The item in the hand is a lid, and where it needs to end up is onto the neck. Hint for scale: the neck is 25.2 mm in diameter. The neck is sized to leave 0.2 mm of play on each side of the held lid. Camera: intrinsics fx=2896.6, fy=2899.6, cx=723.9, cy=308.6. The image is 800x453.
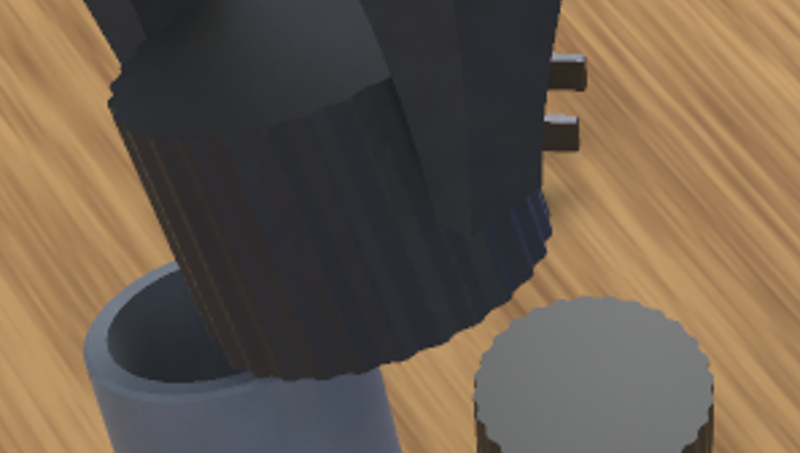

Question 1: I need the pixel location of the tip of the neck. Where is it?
(220, 315)
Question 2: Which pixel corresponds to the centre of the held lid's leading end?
(380, 274)
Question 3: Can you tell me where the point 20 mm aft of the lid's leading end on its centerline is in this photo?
(302, 77)
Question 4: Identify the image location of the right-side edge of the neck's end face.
(351, 280)
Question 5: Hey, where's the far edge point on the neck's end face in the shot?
(205, 250)
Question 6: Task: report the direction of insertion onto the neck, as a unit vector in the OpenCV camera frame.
[0.15, 0.83, 0.55]
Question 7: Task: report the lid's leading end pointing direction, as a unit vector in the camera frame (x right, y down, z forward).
[0.27, 0.82, 0.51]
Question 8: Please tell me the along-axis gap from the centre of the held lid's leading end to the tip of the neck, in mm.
4.6 mm
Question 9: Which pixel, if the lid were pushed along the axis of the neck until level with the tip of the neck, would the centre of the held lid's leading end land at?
(391, 318)
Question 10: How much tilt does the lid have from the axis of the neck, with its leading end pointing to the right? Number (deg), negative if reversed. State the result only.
7
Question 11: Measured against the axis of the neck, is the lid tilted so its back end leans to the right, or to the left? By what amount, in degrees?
left, 7 degrees
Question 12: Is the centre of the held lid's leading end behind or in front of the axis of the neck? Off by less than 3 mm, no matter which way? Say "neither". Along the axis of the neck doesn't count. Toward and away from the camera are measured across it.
in front
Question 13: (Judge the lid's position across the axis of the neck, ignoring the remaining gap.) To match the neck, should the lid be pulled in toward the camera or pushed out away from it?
Pushed out
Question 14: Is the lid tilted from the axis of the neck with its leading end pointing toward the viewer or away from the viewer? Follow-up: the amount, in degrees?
toward, 3 degrees
